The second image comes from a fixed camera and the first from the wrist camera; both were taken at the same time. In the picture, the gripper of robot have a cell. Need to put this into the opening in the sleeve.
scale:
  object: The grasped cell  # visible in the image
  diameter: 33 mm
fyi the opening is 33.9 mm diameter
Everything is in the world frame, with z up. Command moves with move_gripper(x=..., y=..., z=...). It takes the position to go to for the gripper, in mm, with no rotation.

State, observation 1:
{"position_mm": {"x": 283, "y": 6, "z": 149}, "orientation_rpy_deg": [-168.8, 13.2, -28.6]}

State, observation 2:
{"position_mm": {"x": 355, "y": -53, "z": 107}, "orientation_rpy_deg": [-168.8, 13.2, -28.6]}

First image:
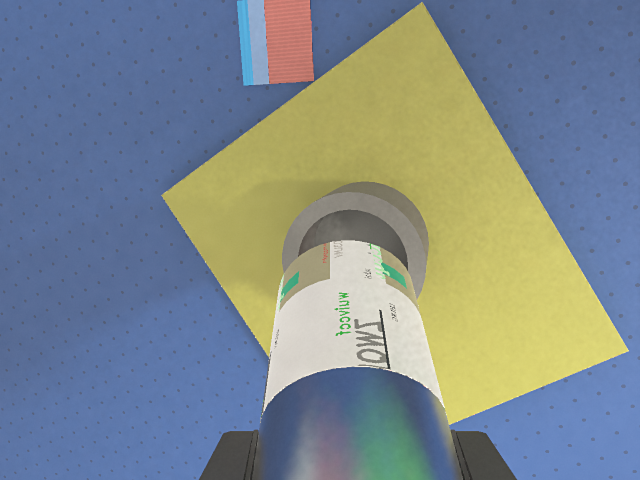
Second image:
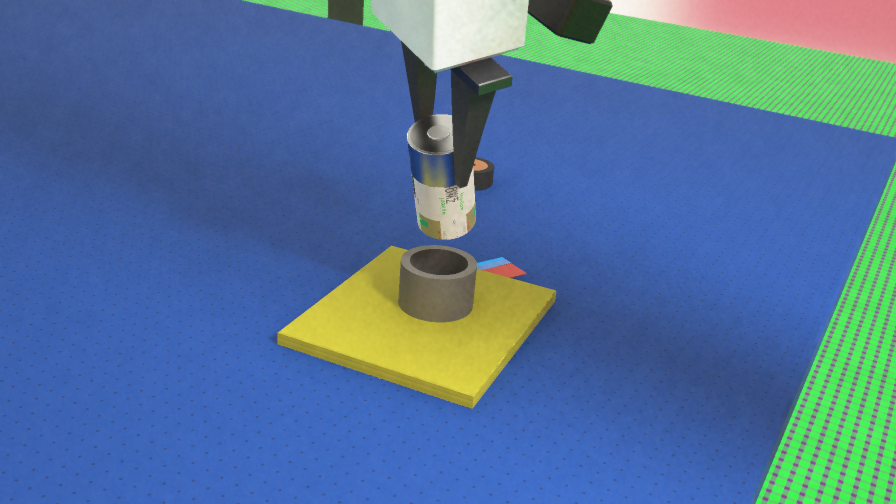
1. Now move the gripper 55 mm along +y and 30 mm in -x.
move_gripper(x=325, y=2, z=107)

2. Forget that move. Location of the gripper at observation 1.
{"x": 283, "y": 6, "z": 149}
